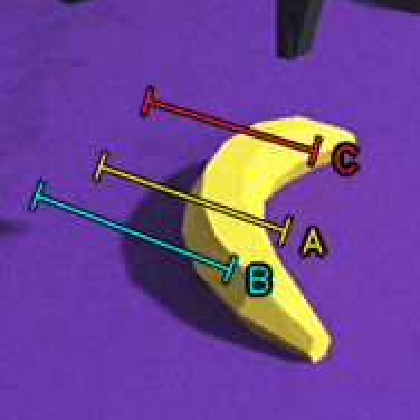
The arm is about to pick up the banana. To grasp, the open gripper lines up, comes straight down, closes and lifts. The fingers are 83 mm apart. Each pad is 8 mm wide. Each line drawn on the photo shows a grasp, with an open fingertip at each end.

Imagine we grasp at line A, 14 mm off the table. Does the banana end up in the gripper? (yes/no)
no
